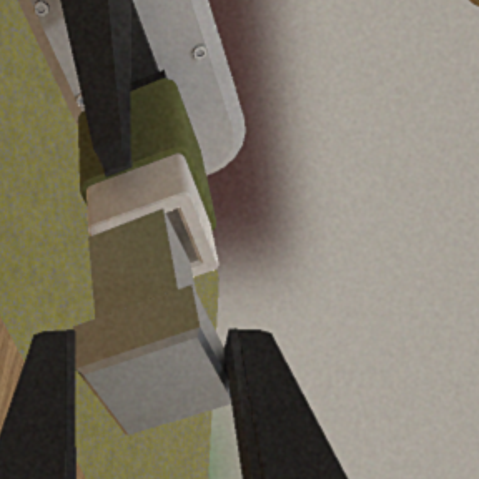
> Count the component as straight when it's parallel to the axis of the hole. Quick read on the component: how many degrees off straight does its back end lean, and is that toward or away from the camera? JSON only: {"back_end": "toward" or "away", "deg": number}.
{"back_end": "away", "deg": 3}
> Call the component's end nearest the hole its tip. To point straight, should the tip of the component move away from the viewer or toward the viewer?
away
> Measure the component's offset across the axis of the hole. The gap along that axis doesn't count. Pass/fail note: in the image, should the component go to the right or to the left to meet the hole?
To the right
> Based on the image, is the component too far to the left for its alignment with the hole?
Yes
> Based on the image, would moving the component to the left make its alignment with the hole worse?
Yes
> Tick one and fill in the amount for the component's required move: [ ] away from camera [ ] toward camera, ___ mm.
Away from camera, 15 mm
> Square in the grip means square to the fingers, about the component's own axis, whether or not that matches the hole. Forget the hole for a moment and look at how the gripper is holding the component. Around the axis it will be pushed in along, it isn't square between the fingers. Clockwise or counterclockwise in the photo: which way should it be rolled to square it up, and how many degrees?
clockwise, 25 degrees
